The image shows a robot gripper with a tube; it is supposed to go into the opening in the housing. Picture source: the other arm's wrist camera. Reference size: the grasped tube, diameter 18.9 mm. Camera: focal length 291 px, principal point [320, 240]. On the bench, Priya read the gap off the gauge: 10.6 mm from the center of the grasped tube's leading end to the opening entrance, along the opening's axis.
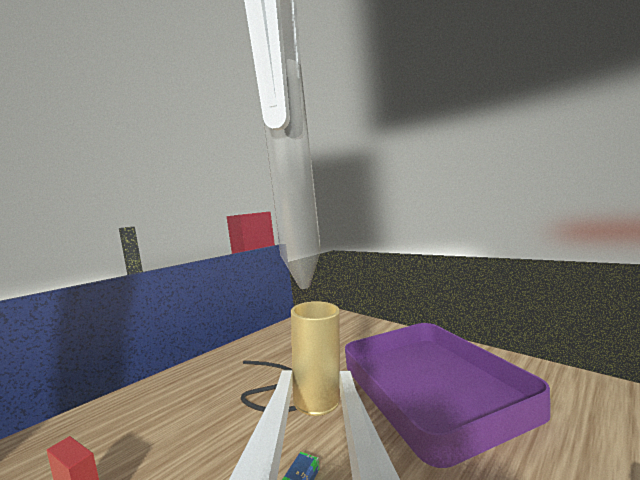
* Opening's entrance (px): [315, 309]
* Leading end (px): [304, 287]
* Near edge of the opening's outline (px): [315, 317]
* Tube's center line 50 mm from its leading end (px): [292, 180]
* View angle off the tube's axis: 73°
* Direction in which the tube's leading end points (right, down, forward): [0.10, 0.98, 0.15]
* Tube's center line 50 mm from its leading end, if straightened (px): [302, 179]
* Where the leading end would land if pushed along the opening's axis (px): [305, 308]
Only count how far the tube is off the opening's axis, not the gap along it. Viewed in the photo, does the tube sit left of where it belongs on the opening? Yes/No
Yes
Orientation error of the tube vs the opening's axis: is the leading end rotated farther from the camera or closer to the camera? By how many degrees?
Farther, 1°
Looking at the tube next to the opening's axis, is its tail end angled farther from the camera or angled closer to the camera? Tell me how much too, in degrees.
Closer, 1°
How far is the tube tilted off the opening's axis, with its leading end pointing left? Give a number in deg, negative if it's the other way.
-5
